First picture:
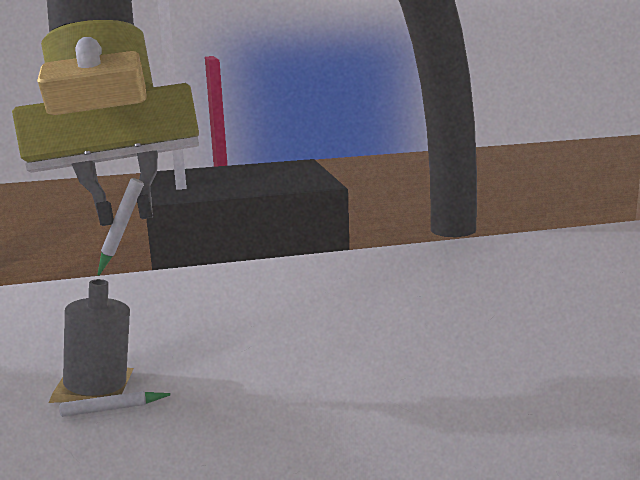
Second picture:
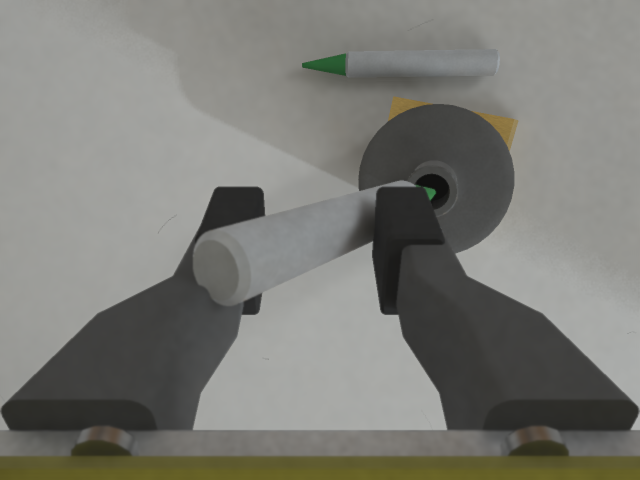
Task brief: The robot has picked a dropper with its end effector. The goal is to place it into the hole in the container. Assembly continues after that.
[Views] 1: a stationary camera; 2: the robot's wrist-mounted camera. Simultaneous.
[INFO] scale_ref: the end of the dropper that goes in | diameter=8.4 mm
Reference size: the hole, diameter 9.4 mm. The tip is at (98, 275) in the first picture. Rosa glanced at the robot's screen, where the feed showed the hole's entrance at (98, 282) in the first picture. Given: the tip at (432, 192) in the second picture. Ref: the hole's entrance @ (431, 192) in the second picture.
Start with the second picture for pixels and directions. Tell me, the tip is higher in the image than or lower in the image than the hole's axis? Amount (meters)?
higher, 0.0007 m
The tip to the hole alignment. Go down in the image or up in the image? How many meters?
down, 0.0007 m
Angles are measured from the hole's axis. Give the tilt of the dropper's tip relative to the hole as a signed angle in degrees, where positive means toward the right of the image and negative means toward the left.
+18°
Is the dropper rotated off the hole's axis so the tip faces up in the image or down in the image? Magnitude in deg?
up, 1°
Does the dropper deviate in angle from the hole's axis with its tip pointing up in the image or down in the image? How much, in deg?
up, 1°
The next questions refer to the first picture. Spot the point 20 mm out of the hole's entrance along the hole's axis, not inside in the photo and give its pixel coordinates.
(99, 256)
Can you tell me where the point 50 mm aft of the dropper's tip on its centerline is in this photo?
(124, 212)
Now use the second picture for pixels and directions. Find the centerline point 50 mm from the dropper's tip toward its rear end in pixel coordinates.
(323, 231)
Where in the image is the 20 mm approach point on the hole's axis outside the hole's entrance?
(428, 204)
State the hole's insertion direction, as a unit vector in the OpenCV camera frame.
[0.25, -0.22, 0.94]
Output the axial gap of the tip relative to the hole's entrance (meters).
0.0059 m
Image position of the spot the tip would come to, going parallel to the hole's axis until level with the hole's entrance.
(432, 189)
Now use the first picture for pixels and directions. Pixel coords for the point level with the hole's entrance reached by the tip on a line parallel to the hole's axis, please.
(98, 282)
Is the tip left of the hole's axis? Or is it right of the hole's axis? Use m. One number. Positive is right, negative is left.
-0.0005
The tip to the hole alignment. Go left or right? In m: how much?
right, 0.0005 m
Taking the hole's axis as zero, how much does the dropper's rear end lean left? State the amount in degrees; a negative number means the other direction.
-18
